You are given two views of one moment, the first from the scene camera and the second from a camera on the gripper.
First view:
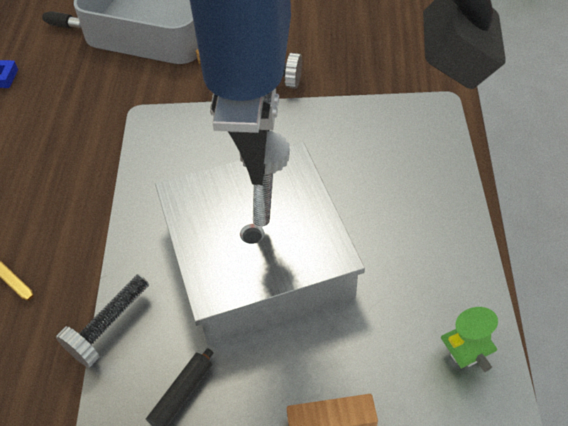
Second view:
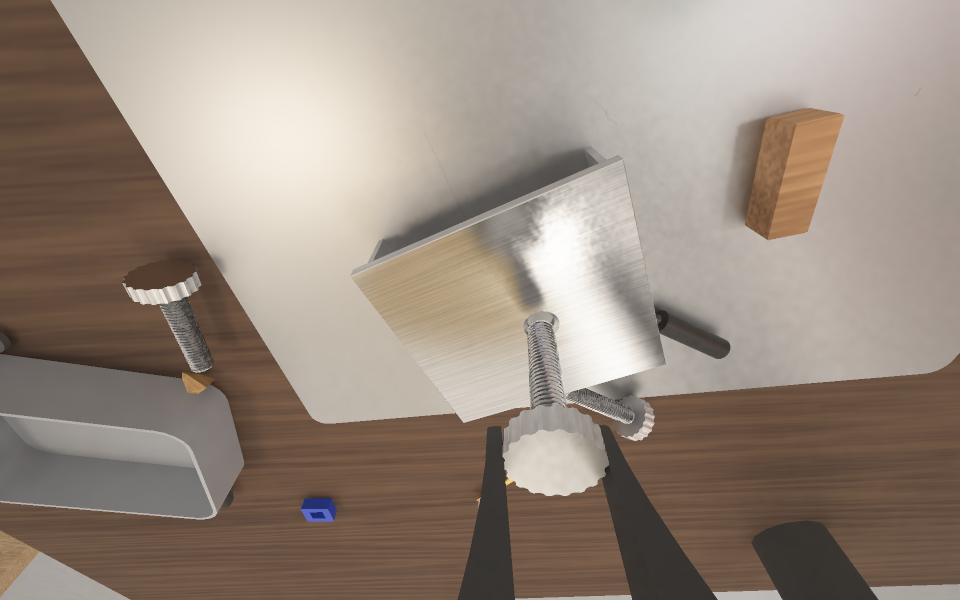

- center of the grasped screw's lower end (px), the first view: [261, 220]
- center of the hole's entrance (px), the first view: [252, 233]
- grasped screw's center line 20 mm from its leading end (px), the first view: [262, 199]
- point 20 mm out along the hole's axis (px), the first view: [249, 215]
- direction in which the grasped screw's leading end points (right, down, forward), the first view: [-0.06, 0.67, 0.74]
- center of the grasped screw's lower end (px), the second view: [540, 330]
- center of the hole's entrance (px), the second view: [541, 325]
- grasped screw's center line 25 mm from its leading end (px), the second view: [544, 369]
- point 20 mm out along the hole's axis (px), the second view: [548, 355]
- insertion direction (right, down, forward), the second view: [-0.01, -0.58, 0.82]
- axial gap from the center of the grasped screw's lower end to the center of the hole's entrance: 11 mm
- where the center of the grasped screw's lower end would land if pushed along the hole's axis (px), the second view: [537, 314]
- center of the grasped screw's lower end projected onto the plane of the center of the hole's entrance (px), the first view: [262, 231]
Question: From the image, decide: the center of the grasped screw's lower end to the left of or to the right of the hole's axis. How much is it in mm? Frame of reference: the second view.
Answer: 1 mm left
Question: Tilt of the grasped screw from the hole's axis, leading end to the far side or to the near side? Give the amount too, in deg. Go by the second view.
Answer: 6.5° to the far side
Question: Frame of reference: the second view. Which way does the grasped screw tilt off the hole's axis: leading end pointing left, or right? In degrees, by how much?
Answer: 4.2° right
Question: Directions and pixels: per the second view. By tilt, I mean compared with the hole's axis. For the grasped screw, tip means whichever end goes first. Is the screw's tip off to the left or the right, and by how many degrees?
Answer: The right, 4.2°
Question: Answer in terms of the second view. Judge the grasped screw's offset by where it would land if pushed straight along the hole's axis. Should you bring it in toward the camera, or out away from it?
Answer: Out away from it
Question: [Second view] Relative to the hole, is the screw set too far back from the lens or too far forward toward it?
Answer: Too far forward toward the lens, 7 mm.
